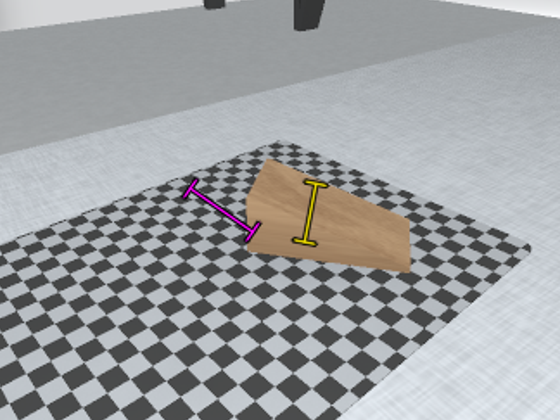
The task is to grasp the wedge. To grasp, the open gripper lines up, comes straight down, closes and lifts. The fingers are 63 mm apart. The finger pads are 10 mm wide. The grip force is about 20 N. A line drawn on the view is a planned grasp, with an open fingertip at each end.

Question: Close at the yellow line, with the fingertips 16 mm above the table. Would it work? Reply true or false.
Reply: true
